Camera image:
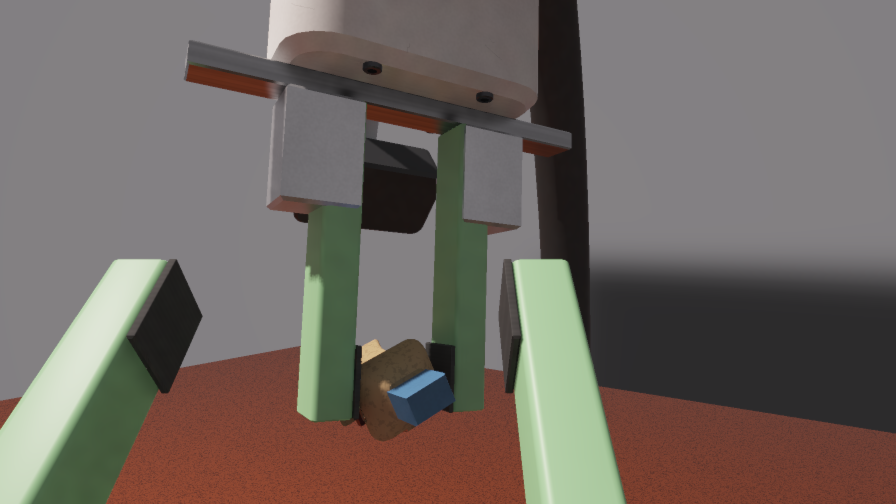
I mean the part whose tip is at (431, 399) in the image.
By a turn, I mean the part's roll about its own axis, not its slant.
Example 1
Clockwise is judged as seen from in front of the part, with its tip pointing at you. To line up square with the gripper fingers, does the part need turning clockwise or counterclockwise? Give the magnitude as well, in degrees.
27° clockwise
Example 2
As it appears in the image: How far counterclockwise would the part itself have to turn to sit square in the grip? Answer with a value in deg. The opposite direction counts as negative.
-27
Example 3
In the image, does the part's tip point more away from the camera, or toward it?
Toward
